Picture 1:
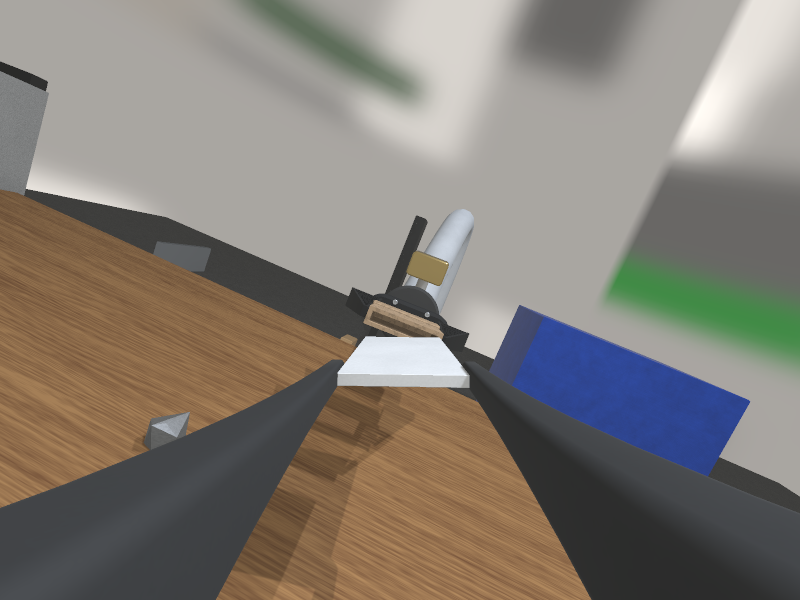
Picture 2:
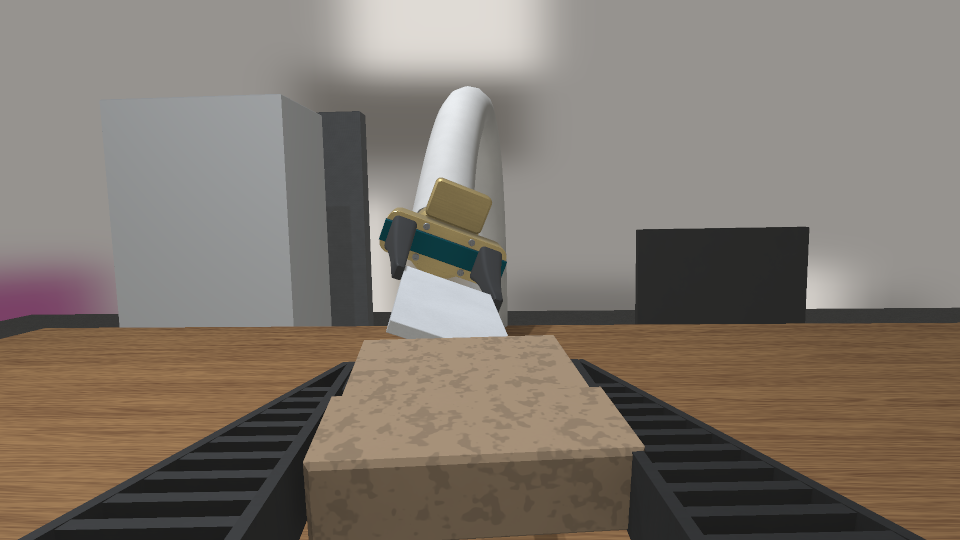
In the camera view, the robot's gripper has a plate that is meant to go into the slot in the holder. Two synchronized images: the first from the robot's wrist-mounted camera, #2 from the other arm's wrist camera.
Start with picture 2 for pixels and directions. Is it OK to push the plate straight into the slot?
No. Roll the plate 21 degrees clockwise, as seen from its rear end. Shift the plate 2 mm right and 5 mm to the near side. Then slide it straight in.
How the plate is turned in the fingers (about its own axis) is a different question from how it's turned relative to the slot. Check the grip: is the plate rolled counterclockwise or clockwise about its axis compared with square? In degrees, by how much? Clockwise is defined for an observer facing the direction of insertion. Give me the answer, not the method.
0 degrees
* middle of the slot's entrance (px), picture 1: [403, 328]
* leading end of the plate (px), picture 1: [402, 340]
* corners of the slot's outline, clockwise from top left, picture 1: [372, 311], [437, 336], [434, 345], [369, 320]
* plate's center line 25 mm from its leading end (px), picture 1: [402, 347]
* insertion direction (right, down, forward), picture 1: [0.00, -0.03, 1.00]
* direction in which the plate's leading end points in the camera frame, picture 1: [0.01, -0.03, 1.00]
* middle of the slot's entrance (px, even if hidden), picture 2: [460, 359]
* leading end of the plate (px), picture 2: [453, 347]
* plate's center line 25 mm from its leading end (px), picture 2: [451, 325]
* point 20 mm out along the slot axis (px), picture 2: [457, 337]
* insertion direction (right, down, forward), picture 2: [0.08, 0.20, -0.98]
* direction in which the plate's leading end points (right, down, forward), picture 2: [0.08, 0.20, -0.98]
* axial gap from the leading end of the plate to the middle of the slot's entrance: 23 mm
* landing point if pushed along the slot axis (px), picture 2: [456, 374]
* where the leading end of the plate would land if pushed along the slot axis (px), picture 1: [402, 335]
